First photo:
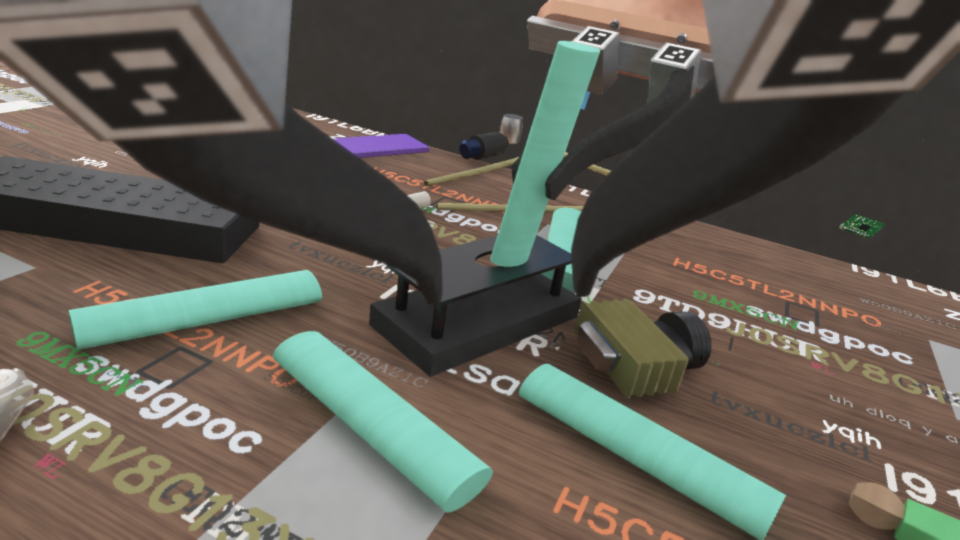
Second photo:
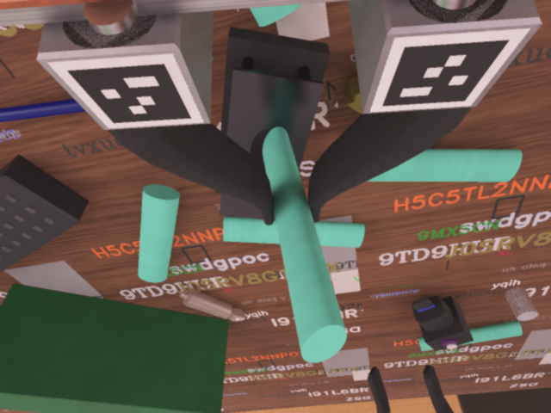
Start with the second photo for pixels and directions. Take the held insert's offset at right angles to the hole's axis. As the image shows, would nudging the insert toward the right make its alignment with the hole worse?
Yes
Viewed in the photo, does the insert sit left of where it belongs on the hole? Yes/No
No
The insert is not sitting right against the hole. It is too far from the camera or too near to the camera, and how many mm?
Too near to the camera, by 3 mm.
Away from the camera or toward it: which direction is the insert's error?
Toward the camera.
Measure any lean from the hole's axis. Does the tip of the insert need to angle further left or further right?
Further right
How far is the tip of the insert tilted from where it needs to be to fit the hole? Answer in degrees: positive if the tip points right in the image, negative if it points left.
-7°
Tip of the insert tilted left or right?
Left
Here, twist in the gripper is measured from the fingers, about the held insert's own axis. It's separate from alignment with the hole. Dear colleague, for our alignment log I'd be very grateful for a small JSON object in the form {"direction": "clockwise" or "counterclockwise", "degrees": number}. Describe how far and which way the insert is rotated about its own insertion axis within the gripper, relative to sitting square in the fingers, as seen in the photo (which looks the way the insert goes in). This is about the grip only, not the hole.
{"direction": "clockwise", "degrees": 12}
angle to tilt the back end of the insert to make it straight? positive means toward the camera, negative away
-2°
